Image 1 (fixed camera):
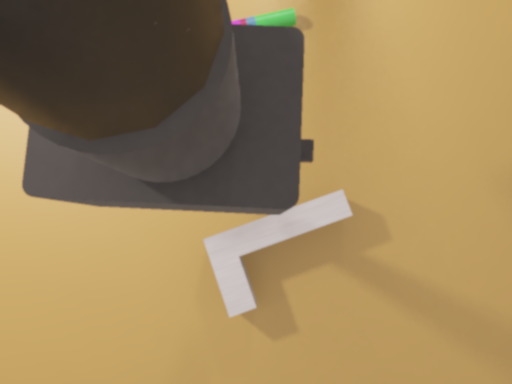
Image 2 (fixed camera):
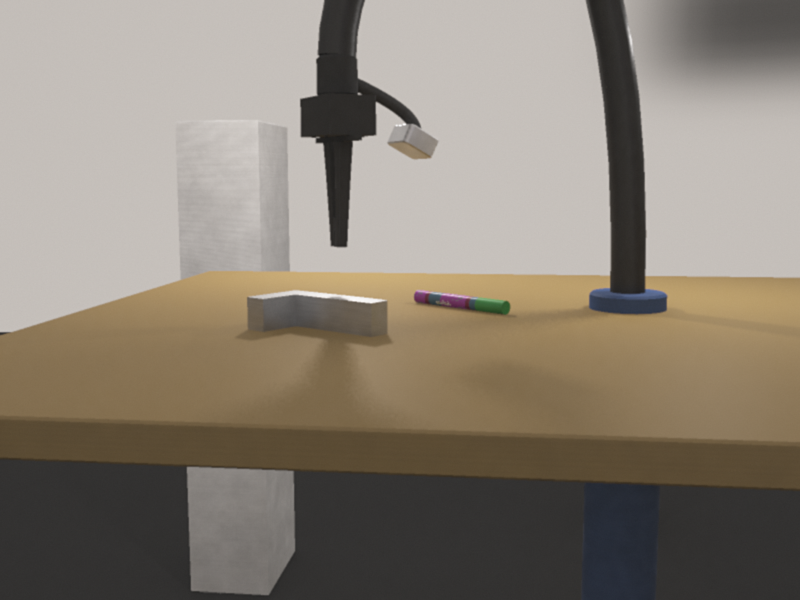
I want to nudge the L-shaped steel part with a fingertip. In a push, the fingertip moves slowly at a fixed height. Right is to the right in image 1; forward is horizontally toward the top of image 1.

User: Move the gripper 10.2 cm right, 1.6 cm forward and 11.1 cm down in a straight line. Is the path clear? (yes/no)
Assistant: no
